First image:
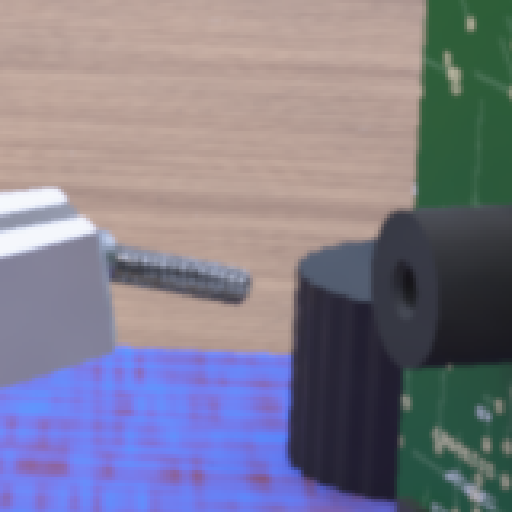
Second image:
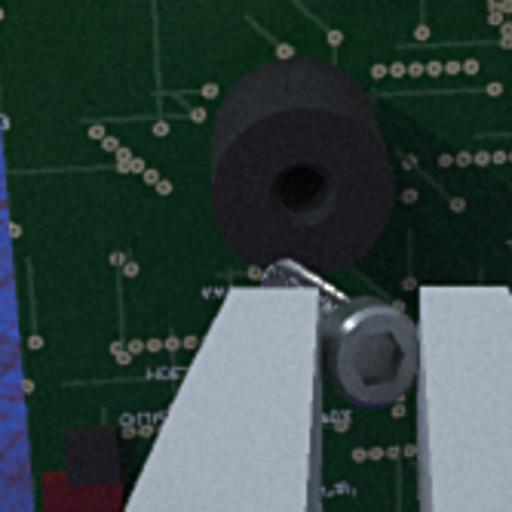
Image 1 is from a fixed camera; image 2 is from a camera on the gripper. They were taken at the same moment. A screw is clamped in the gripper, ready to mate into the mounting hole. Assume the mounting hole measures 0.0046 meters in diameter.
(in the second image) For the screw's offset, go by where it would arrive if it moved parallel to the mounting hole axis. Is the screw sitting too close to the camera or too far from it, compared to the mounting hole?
Too close
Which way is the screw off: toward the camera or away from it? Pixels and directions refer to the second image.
Toward the camera, 0.8 mm.
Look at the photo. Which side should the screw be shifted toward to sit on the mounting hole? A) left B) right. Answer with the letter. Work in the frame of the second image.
B
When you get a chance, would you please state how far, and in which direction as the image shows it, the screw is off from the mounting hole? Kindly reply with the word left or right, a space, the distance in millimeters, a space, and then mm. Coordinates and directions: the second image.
left 2.4 mm
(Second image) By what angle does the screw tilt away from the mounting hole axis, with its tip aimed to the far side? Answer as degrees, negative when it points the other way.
15
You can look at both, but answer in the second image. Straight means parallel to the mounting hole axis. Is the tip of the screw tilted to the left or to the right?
The tip is tilted to the left.
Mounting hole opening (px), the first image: [404, 289]
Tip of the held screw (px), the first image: [239, 286]
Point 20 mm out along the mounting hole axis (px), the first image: [227, 299]
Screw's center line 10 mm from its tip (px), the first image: [165, 272]
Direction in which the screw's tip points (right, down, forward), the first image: [0.84, 0.17, 0.52]
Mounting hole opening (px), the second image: [303, 194]
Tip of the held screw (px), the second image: [284, 284]
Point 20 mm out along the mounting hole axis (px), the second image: [317, 305]
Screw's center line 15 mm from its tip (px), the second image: [343, 330]
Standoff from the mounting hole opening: 17.6 mm
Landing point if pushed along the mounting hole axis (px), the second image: [276, 189]
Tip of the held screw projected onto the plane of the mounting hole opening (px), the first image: [394, 277]
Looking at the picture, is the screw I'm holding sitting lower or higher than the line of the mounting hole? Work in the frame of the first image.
higher
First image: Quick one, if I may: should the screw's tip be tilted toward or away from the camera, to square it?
Toward
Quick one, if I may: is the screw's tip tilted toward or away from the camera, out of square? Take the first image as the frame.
Away
